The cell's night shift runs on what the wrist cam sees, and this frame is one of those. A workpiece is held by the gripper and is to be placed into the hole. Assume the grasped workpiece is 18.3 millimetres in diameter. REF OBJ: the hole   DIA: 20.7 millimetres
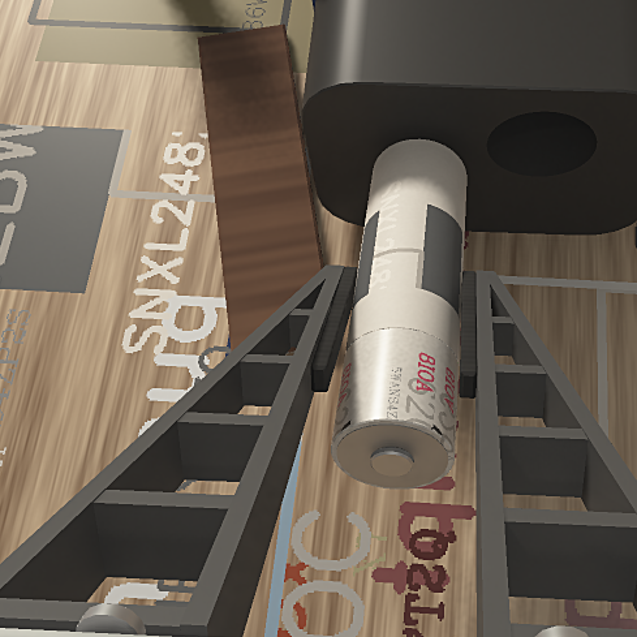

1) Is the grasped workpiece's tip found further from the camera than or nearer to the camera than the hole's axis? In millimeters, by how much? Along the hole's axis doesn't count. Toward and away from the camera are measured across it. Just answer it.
Further, 5.5 mm
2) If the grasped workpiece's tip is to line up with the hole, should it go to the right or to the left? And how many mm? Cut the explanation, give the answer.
Right, 23.1 mm
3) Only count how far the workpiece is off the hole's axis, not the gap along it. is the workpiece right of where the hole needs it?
no
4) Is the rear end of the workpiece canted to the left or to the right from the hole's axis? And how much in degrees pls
0.0°
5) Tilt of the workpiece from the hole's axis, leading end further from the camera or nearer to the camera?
Further
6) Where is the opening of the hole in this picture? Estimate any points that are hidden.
(541, 145)
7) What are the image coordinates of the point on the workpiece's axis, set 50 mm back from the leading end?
(400, 377)
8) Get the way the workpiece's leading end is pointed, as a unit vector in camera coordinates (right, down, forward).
[0.06, -0.74, 0.67]
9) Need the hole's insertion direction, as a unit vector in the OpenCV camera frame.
[0.05, -0.91, 0.41]
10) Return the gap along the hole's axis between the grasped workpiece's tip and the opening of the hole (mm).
3.6 mm
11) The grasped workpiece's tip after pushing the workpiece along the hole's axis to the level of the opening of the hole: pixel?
(420, 160)
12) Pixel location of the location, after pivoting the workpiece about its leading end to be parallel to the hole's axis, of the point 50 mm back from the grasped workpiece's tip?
(405, 421)
